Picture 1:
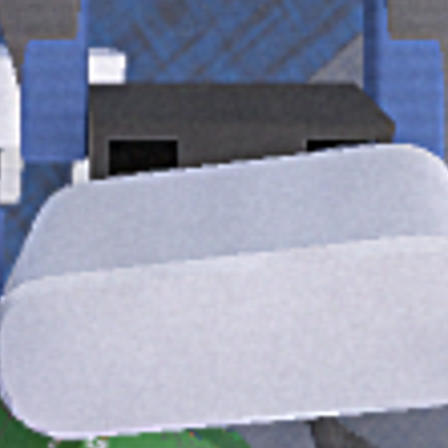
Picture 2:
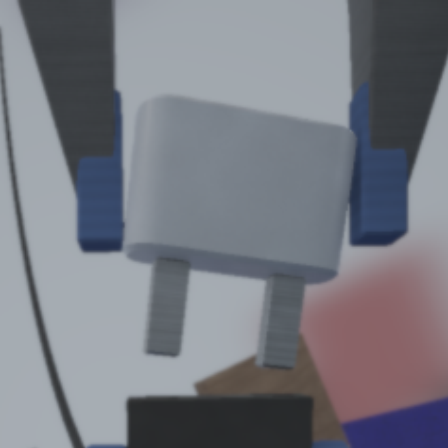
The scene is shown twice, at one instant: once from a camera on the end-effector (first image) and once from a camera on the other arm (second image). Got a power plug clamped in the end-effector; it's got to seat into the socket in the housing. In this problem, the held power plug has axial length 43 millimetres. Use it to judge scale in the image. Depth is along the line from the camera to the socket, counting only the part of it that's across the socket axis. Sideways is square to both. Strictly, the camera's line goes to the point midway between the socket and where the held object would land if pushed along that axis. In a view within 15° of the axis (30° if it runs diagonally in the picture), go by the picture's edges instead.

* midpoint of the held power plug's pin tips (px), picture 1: [244, 175]
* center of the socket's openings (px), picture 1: [241, 164]
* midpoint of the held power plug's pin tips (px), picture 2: [218, 362]
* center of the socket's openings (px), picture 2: [216, 396]
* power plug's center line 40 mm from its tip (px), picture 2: [245, 139]
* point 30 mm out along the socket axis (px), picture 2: [216, 230]
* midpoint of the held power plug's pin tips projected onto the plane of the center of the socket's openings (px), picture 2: [218, 396]
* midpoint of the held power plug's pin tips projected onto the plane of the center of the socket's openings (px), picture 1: [238, 160]
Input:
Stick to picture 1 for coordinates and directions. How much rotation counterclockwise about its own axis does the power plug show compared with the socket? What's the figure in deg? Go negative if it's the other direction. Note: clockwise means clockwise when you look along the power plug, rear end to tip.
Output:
10
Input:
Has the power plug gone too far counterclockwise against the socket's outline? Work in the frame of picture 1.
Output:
Yes
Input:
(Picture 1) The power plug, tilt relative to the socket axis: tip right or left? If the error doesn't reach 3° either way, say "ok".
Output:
right
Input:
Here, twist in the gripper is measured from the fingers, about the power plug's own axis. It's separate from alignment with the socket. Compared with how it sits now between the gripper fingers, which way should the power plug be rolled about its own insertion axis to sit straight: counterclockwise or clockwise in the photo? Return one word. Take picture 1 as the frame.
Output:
clockwise
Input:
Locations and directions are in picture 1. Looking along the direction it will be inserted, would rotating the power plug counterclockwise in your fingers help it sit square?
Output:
No
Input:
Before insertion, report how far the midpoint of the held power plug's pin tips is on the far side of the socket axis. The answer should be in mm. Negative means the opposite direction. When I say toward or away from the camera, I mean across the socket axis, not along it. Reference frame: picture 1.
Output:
-0.5
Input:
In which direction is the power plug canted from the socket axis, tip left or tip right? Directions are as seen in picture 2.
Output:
left
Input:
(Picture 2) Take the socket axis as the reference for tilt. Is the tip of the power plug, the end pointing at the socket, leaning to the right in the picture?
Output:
No
